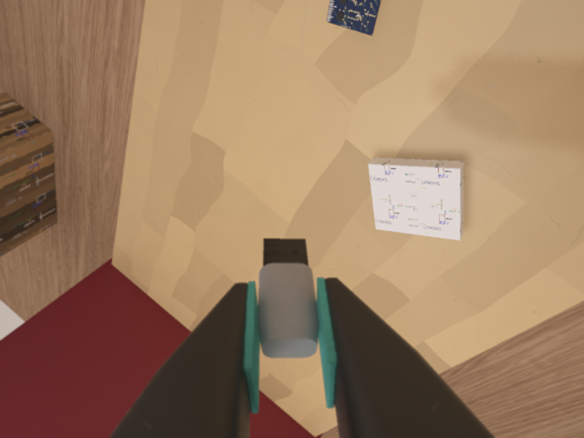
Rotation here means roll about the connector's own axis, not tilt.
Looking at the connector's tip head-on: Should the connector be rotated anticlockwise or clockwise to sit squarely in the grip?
Clockwise

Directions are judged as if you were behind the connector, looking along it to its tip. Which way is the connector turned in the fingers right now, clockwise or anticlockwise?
Clockwise

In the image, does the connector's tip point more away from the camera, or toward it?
Away
